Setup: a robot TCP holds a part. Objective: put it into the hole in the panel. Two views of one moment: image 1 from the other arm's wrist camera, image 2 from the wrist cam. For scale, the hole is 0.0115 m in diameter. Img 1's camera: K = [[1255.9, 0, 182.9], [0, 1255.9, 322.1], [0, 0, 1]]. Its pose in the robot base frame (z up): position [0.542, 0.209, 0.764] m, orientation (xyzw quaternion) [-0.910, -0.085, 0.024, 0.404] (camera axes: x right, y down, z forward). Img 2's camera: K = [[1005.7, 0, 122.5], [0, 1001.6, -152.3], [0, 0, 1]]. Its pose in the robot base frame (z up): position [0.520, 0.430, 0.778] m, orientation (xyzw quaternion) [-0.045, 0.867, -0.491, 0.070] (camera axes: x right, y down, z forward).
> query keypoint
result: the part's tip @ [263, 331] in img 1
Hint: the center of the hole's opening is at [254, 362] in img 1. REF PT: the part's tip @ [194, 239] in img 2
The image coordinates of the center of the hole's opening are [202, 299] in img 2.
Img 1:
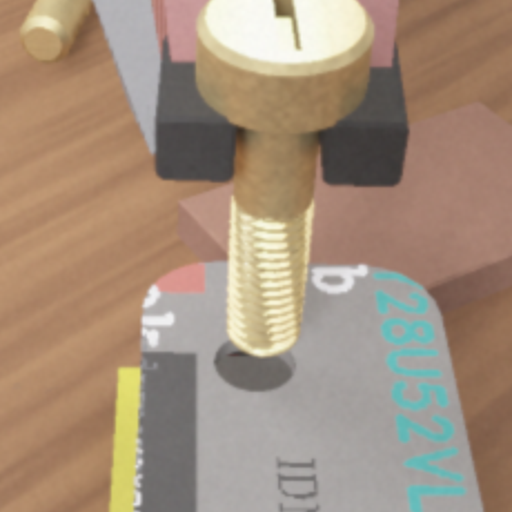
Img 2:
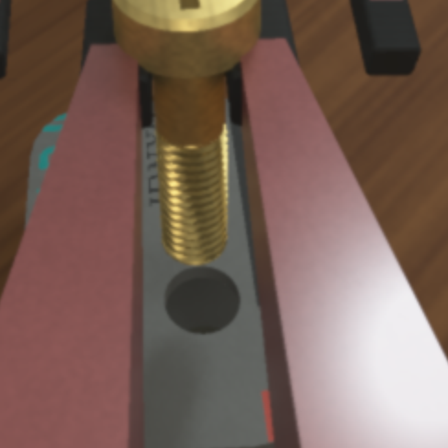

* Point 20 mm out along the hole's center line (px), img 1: [264, 251]
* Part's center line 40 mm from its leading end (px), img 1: [281, 78]
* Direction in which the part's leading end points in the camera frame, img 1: [0.00, 0.71, 0.71]
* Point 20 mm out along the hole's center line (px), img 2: [196, 209]
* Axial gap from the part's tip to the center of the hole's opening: 9.2 mm
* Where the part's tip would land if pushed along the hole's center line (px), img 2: [197, 279]
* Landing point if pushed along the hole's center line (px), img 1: [259, 380]

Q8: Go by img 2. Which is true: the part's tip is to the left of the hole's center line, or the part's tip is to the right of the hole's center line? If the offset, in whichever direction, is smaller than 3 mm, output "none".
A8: none

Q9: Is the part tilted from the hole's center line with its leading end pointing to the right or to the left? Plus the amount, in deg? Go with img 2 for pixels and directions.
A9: Left, 1°

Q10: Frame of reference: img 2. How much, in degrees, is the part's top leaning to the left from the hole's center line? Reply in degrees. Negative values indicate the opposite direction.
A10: -1

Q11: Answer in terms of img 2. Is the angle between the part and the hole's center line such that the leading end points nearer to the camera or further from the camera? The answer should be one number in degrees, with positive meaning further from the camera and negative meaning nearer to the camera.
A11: -3

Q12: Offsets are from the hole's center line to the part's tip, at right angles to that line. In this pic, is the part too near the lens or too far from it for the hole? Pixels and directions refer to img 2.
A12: Too far

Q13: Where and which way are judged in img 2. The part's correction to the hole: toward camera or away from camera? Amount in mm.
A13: Toward camera, 3.5 mm.

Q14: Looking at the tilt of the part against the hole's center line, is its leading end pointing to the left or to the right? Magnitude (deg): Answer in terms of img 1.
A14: Right, 1°
